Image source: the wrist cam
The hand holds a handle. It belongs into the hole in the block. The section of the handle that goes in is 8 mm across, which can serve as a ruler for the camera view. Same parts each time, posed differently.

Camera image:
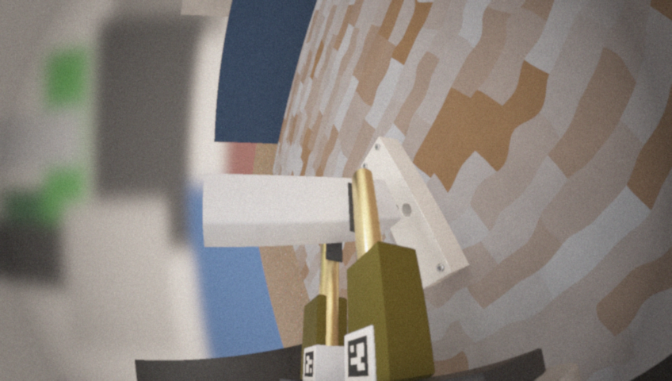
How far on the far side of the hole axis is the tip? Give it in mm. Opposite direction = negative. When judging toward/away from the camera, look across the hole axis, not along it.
-2
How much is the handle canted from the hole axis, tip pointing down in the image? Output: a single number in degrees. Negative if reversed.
+2
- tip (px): [394, 209]
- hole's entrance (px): [406, 210]

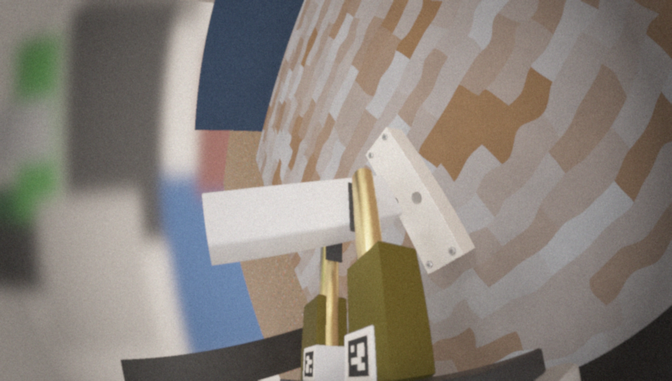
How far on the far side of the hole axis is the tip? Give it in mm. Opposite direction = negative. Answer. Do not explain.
-1
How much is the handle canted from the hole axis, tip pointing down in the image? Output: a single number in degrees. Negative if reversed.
-2
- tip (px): [394, 203]
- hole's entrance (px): [416, 198]
